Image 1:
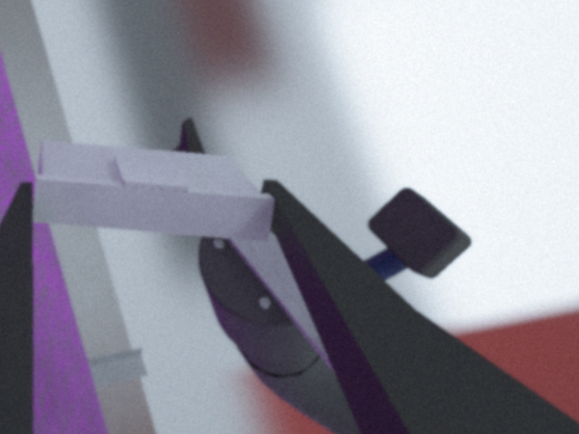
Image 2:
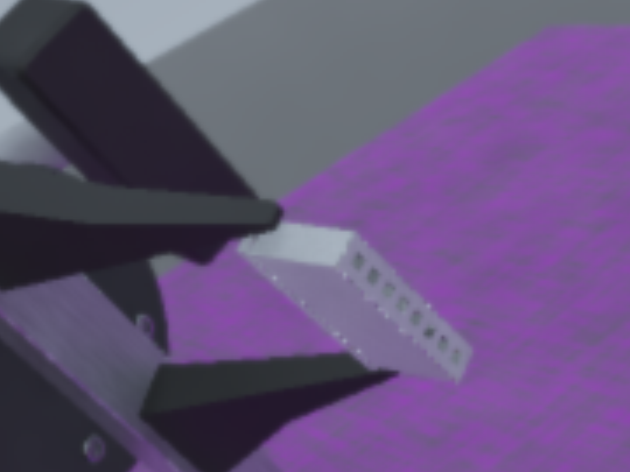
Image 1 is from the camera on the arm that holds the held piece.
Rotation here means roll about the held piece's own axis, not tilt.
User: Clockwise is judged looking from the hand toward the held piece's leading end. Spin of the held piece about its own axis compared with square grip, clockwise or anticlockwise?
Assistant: clockwise
